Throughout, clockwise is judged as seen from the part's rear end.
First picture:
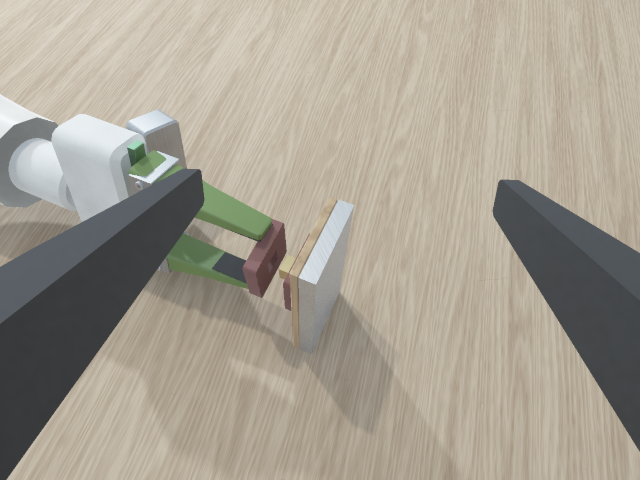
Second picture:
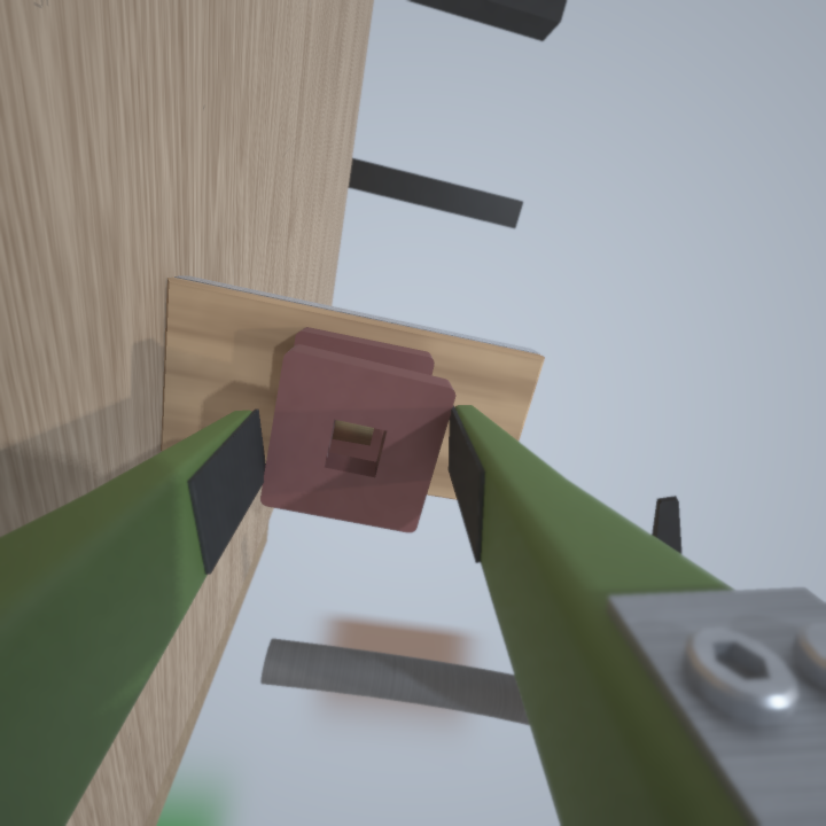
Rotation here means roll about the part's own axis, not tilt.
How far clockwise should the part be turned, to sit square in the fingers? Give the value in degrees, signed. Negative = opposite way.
-15
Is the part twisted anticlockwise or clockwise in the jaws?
Clockwise
